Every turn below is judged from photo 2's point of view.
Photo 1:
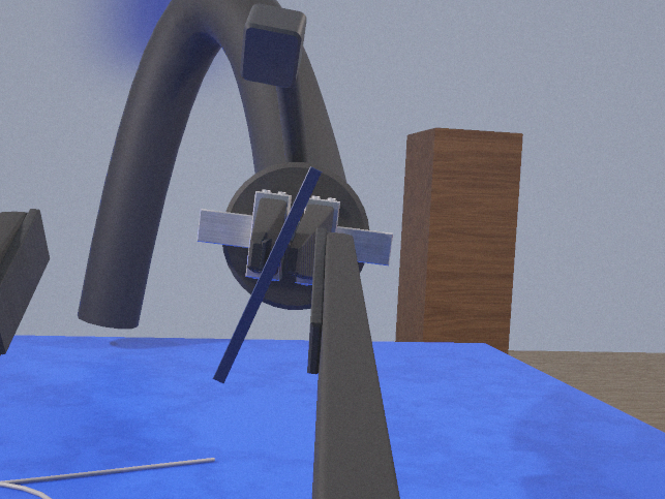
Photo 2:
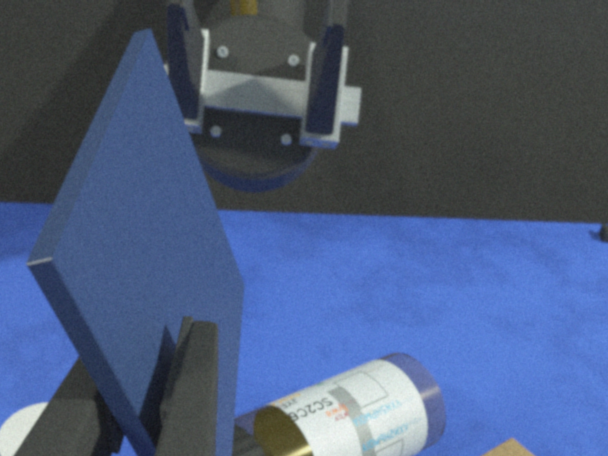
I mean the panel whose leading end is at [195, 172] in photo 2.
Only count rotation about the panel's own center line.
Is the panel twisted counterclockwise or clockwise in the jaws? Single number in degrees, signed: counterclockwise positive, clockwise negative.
18
